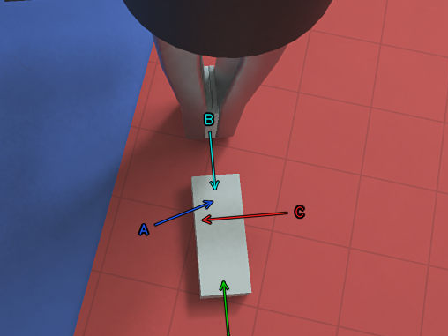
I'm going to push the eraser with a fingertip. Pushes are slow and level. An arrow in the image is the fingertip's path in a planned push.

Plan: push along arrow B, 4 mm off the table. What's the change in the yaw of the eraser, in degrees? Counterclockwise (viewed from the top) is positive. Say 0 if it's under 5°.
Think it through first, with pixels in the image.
The push goes from (209, 132) to (215, 188).
In the image, it goes mostly down.
The center of mass is at (219, 235).
The push's line passes through the center of mass.
Pushing down, through the center of mass, slides it with almost no turn.
Answer: 0
